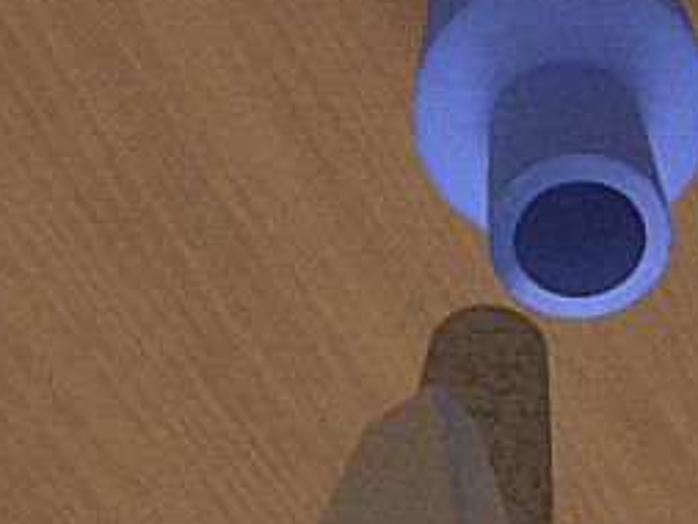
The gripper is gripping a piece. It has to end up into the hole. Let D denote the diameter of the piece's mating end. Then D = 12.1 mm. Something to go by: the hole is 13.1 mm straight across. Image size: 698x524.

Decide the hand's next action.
Swing the piece's rear end 3.5 deg right and 3.2 deg closer to the camera, pivoting on its tip. Shift the piece 9.4 mm right and 5.1 mm closer to the camera. Then push it straight in.
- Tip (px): (488,353)
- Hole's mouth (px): (579,240)
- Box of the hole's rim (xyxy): [513, 180, 646, 298]
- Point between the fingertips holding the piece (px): (492,493)
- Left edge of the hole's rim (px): (513,244)
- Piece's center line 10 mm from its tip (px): (481,424)
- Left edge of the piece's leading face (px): (429,354)
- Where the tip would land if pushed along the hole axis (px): (488,290)
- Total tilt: 4.7 deg
